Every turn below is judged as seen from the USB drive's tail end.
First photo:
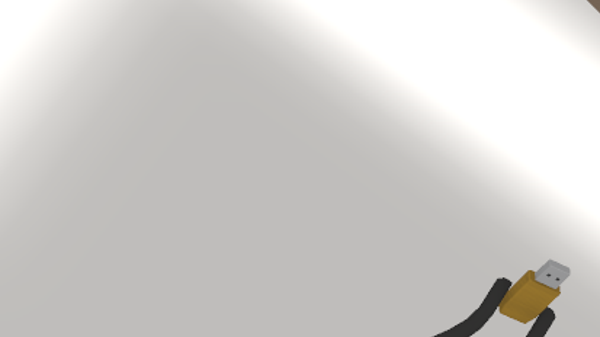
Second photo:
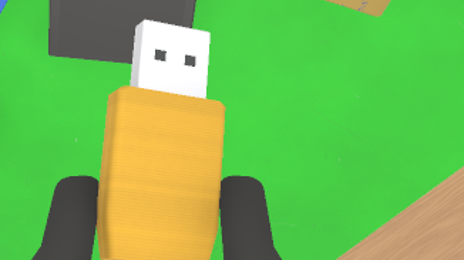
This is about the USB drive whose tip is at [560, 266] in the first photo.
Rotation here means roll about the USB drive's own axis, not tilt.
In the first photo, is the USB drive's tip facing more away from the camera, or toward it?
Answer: toward

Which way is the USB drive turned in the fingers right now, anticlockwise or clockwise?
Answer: clockwise
